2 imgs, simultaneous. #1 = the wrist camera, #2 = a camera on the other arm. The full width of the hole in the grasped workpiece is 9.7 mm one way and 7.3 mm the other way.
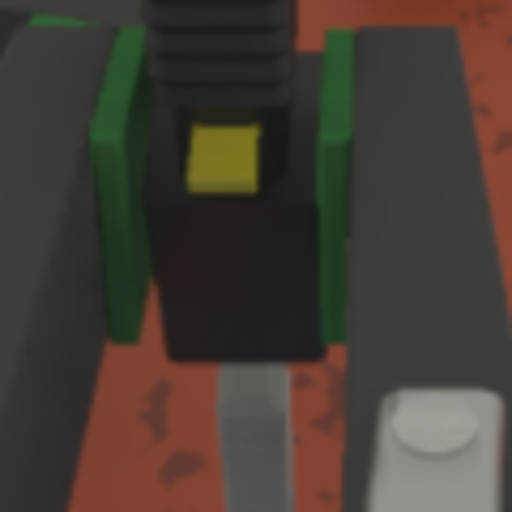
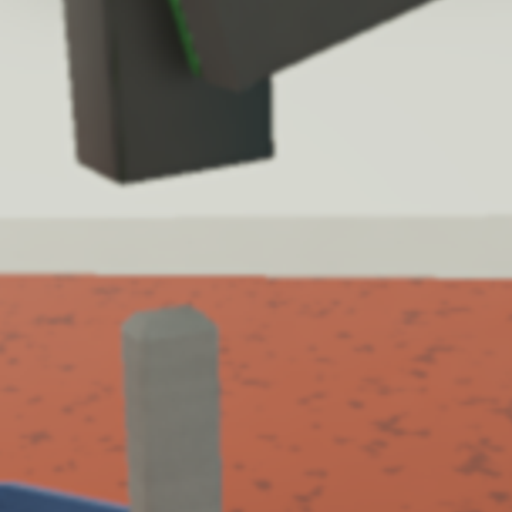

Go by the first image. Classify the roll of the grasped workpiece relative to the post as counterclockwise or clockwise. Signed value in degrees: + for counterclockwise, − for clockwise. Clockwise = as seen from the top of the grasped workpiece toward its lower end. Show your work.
Across its lower end, its midline runs from (173, 287) to (330, 287)
Matched to the post, that would run from (173, 287) to (330, 287)
So it's rolled about 0°
=> 0
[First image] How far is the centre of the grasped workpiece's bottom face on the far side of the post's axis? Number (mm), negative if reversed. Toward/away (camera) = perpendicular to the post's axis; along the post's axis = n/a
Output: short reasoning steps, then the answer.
The first image: lower end at (251, 287), post at (252, 367)
The second image: lower end at (172, 162), post at (168, 311)
Let g be the gap along the axis, d the offset away from the first image's camera, and s the offset to the right in the first image
s ≈ 0.4 mm
In the first image it looks 6.9 mm out along the axis: 0.53 g + 0.85 d = 6.9
In the second image it looks 14.7 mm out along the axis: 0.96 g - 0.12 d + 0.24 s = 14.7
Solving: g = 15.1 mm, d = -1.3 mm
=> -1.3
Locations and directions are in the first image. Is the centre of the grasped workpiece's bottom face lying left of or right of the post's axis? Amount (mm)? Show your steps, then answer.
Lower end at (251, 287), post at (252, 367)
Gap along the axis ≈ 15.0 mm
Pushed straight on, it lands at (257, 378)
Its miss has a component of 4.5 px right
Scale that way ≈ 10.54 px/mm
Offset = 4.5 / 10.54 = 0.4 mm
=> 0.4 mm right
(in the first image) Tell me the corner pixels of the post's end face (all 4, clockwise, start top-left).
(233, 338), (274, 339), (271, 397), (229, 396)
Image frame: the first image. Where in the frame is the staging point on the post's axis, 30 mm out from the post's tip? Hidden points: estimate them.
(239, 170)
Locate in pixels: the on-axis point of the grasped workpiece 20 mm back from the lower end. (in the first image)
(238, 136)
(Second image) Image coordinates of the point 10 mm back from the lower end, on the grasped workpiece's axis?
(166, 58)
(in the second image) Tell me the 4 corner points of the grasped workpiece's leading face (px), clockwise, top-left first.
(72, 164), (221, 138), (279, 160), (118, 188)
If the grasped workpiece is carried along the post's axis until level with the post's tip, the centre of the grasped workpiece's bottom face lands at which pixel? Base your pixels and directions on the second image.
(177, 308)
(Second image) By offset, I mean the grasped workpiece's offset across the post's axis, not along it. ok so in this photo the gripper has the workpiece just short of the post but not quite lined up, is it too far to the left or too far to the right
too far to the right
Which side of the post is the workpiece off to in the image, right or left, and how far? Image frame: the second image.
Right, 0.9 mm
